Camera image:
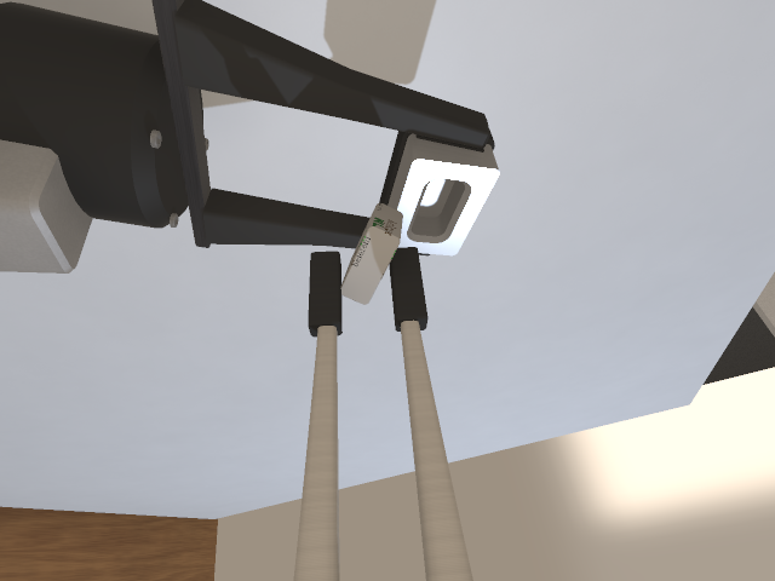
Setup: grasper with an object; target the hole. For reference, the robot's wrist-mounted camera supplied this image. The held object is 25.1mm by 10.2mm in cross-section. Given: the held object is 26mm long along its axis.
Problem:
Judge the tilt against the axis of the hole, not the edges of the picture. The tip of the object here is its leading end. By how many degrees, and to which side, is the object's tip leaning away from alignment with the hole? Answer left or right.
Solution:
3.9 degrees, right
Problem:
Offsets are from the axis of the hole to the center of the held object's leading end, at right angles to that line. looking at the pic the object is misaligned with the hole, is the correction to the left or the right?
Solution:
to the right
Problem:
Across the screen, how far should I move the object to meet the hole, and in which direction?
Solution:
23.3 mm to the right
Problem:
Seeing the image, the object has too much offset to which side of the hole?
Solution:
The left
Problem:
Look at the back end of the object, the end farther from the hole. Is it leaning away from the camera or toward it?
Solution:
Toward it
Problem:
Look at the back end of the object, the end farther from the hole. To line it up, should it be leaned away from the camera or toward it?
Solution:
Away
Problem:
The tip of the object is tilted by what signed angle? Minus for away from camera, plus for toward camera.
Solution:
-29.3°
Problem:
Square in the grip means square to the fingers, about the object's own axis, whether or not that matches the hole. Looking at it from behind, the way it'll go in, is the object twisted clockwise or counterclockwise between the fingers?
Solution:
clockwise
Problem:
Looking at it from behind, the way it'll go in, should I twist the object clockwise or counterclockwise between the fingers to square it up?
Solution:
counterclockwise
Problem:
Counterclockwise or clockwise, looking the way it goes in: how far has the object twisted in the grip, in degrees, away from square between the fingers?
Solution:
clockwise, 26.8 degrees
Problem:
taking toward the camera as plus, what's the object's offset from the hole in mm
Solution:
+3.7 mm
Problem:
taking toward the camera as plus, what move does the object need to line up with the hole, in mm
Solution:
-3.7 mm
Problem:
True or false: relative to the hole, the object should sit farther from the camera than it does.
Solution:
True
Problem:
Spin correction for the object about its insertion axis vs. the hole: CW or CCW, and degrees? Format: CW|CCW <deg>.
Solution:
CCW 12.8
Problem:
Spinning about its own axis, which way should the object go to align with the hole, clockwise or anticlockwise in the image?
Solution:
It should go anticlockwise.
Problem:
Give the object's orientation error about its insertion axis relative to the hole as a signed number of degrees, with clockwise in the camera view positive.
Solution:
12.8°
